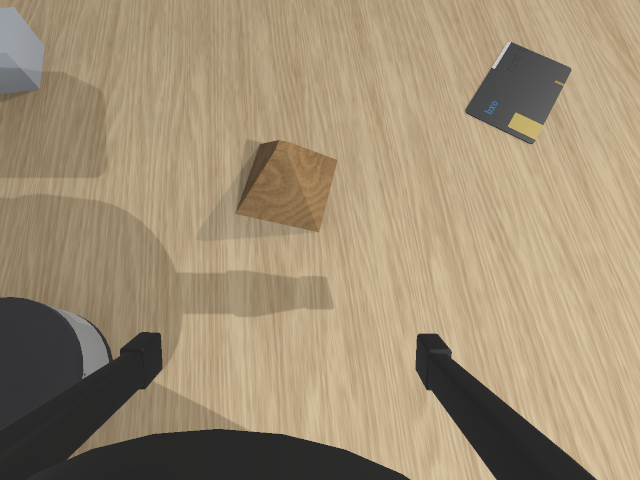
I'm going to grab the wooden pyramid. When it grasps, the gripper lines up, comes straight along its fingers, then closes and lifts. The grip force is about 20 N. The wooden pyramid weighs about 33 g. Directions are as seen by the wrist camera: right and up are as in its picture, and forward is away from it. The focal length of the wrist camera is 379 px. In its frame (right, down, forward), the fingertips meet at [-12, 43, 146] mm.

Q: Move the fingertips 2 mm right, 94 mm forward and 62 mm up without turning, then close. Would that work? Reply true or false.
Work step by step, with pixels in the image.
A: Open fingertips: [227, 209] and [381, 210]
Their height above the table: 8 mm
Way in: clear.
The fingers overlap it by 9 mm from their tips.
They meet a corner or a slope.
That's too steep for friction to hold.
Answer: false

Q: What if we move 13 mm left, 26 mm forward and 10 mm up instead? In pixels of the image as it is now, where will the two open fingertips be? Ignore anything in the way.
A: [157, 312] and [373, 313]

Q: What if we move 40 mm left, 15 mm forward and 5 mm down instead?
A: [83, 353] and [313, 354]

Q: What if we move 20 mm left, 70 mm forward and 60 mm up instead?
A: [177, 209] and [349, 210]
